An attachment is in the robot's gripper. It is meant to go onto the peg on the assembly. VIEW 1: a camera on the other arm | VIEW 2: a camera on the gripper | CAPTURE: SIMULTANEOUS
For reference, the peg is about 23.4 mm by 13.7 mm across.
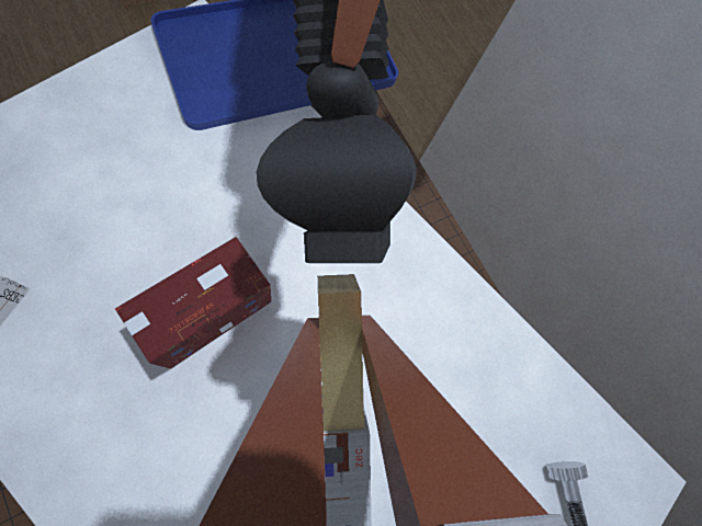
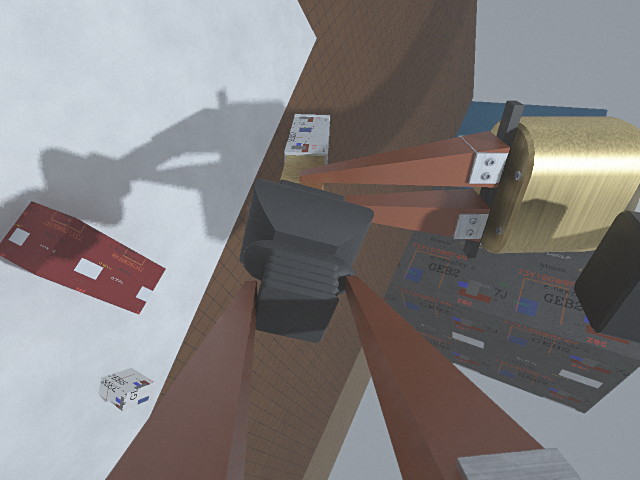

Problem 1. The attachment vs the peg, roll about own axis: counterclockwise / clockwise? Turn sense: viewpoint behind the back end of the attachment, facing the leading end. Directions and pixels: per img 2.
clockwise
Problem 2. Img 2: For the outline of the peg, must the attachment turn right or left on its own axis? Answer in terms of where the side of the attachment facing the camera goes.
left
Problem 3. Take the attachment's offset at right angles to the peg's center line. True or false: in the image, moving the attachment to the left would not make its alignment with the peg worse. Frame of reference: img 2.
True
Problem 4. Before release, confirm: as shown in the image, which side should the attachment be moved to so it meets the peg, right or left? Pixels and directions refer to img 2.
Left
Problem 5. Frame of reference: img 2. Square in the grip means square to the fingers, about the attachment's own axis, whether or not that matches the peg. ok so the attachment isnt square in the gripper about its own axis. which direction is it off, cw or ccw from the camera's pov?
cw
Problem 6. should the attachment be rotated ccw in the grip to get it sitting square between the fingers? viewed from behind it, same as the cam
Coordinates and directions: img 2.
yes
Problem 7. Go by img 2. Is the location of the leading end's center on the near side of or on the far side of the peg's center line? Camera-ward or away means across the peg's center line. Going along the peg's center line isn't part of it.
near side
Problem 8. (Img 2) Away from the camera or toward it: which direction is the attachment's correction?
Away from the camera.
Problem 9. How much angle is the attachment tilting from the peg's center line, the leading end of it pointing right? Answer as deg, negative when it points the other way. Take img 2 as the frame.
0
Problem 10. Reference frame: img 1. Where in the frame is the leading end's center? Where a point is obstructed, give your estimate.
[351, 252]
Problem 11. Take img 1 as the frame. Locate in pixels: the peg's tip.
[337, 283]
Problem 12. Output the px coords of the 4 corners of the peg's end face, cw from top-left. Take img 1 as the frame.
[317, 275], [354, 273], [361, 291], [317, 293]
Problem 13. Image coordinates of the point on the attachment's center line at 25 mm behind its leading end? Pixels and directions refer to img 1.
[349, 174]
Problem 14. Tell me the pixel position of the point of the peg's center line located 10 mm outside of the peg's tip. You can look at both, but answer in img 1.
[336, 254]
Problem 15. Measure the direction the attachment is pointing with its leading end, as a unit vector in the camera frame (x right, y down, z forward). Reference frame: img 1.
[0.03, 0.98, 0.21]
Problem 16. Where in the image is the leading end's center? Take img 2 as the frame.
[307, 207]
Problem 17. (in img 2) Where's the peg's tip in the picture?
[299, 203]
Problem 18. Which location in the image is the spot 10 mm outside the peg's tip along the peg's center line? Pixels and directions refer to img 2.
[298, 213]
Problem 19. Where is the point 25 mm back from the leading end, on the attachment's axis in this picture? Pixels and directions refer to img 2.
[303, 235]
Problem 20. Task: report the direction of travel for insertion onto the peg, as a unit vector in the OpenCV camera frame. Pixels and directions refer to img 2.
[0.04, -0.57, 0.82]
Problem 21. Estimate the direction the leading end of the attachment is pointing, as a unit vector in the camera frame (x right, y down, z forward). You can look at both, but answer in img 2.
[0.04, -0.58, 0.81]
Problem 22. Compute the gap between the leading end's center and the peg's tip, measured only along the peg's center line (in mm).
11.2
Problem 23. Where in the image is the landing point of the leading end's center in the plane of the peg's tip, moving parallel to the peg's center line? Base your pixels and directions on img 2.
[308, 196]
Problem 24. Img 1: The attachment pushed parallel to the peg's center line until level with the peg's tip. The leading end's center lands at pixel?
[352, 286]
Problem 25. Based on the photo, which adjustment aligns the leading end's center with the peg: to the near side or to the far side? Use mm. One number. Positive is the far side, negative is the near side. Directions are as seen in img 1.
4.5
